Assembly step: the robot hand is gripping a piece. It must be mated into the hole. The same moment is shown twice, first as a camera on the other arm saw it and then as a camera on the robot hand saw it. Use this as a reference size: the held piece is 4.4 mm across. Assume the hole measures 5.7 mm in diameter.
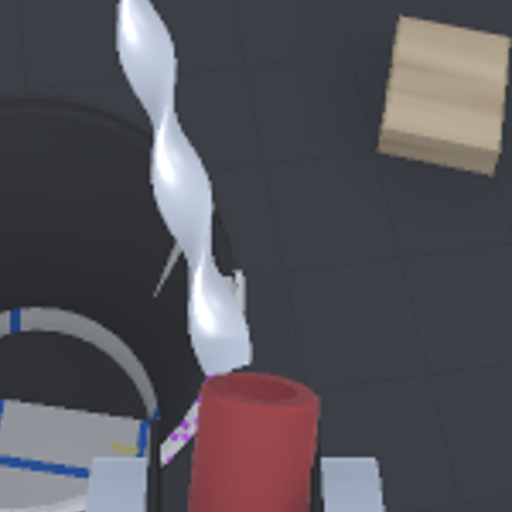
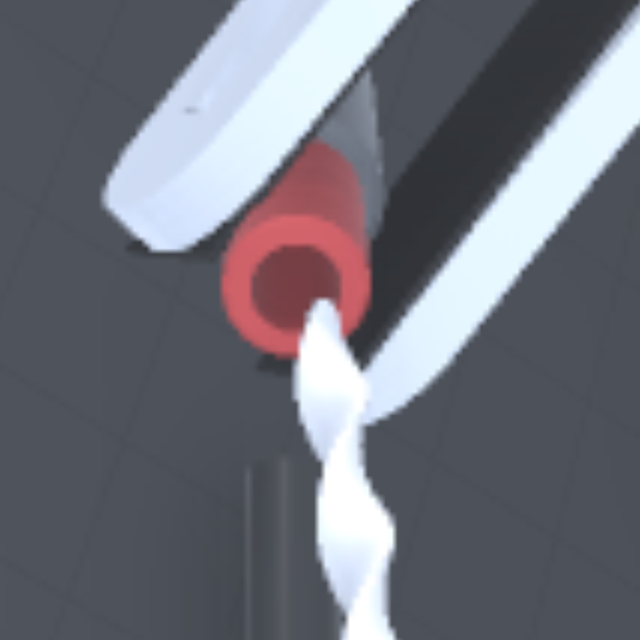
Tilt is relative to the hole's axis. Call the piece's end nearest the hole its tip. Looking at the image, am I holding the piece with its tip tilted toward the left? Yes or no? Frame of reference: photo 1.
No
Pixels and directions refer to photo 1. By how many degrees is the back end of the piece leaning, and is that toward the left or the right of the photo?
22°, toward the left.
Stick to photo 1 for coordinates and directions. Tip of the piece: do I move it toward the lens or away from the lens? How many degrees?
Away from the lens, 13°
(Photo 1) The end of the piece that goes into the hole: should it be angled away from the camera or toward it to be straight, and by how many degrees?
Away from the camera, 13°
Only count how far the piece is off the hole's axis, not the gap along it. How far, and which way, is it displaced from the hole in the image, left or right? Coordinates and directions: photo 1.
2.6 mm left
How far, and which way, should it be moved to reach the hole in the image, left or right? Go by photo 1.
2.6 mm right
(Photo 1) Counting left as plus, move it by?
-2.6 mm
